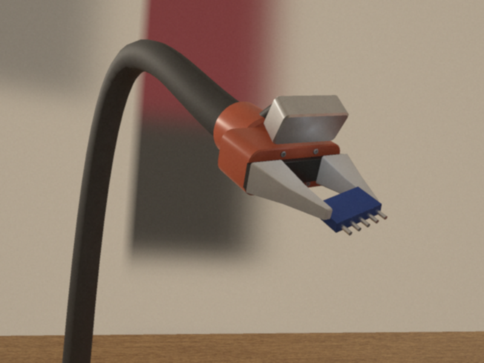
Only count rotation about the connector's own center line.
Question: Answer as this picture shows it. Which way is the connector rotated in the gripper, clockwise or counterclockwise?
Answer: Counterclockwise

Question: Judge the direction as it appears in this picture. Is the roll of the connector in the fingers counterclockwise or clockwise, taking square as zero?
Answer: Counterclockwise

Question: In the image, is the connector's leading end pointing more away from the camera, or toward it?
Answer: Toward
